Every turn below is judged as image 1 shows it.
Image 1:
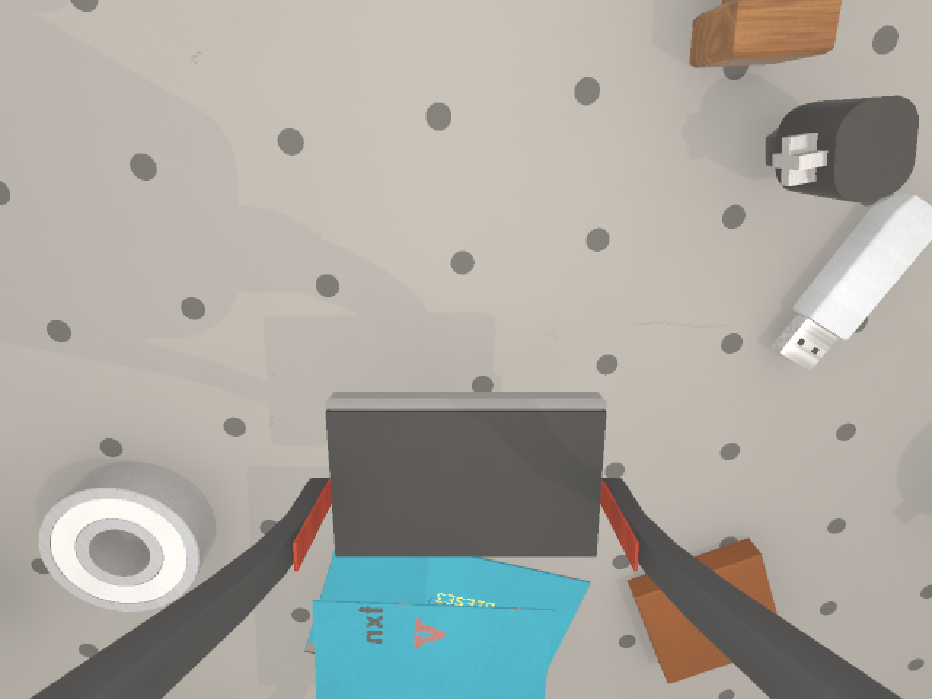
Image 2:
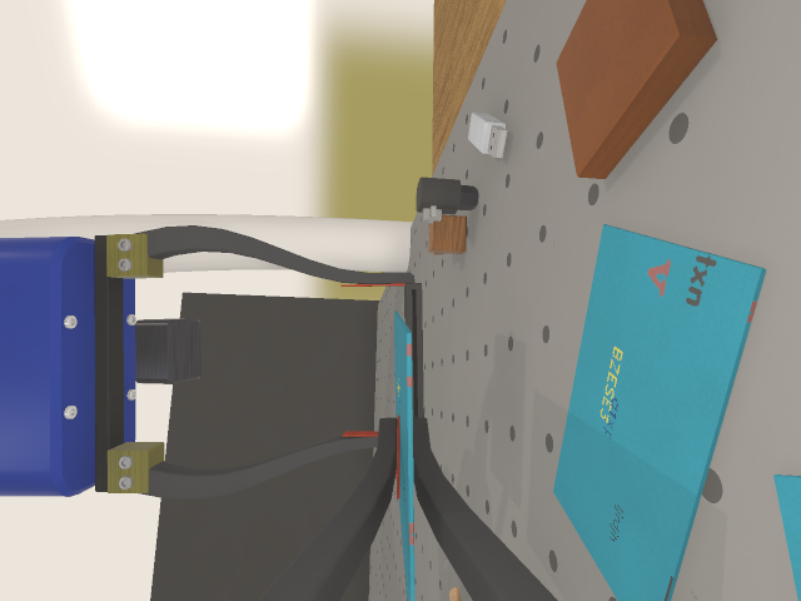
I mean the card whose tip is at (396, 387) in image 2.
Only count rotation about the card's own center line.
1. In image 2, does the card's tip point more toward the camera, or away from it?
away
